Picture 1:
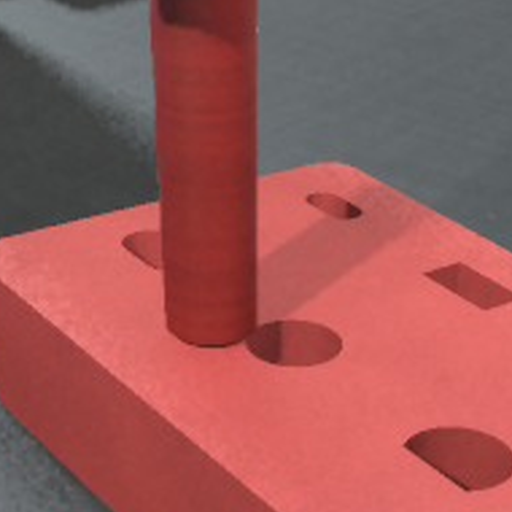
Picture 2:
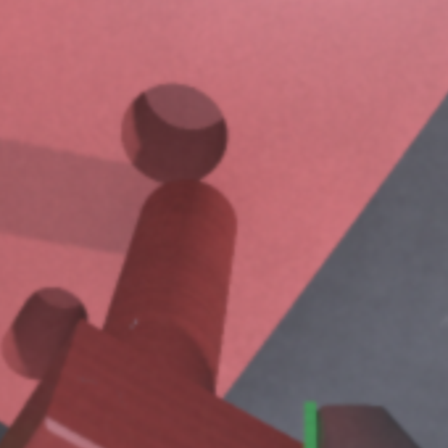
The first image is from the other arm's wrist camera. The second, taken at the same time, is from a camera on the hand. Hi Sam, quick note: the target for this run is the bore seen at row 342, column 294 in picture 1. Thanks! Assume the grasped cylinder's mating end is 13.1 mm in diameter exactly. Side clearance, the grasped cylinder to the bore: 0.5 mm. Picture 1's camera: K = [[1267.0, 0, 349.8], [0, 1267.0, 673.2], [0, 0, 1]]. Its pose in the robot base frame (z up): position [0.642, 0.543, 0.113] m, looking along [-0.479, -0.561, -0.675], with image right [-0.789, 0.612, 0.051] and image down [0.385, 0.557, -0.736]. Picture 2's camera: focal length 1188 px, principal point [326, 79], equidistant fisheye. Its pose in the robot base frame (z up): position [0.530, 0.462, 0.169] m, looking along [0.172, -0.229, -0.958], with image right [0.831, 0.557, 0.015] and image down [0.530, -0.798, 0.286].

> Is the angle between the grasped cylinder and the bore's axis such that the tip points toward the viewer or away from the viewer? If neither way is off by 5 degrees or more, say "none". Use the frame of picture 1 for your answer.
none
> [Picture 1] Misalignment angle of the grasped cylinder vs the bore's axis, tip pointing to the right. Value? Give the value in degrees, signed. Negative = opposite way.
0
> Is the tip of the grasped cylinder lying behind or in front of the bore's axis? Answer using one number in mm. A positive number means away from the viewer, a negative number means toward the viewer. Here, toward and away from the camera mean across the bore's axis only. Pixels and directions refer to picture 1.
+3.2
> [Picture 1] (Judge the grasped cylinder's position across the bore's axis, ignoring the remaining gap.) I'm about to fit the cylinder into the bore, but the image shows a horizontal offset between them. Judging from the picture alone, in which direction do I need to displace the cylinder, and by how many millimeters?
Right, 11.9 mm.
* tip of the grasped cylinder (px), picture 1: [211, 329]
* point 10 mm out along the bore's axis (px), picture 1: [295, 276]
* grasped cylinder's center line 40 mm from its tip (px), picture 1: [204, 31]
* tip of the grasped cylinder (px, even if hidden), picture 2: [188, 222]
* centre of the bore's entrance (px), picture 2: [174, 135]
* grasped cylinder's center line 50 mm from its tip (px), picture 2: [141, 430]
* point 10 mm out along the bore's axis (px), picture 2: [165, 162]
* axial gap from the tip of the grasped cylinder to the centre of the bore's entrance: 0.1 mm
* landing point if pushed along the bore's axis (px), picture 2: [188, 221]
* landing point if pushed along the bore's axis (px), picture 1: [211, 330]
